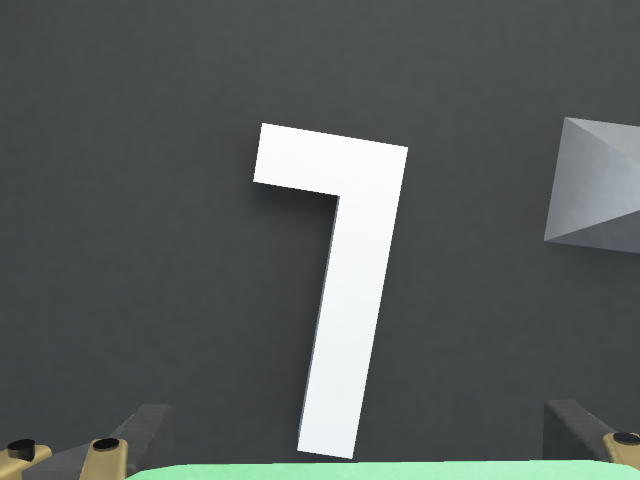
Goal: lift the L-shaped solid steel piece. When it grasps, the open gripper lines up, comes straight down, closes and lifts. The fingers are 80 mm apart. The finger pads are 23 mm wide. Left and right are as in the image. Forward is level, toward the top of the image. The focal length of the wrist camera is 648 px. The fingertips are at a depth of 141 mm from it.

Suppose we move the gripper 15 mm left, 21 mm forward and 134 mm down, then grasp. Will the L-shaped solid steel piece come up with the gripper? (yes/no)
yes
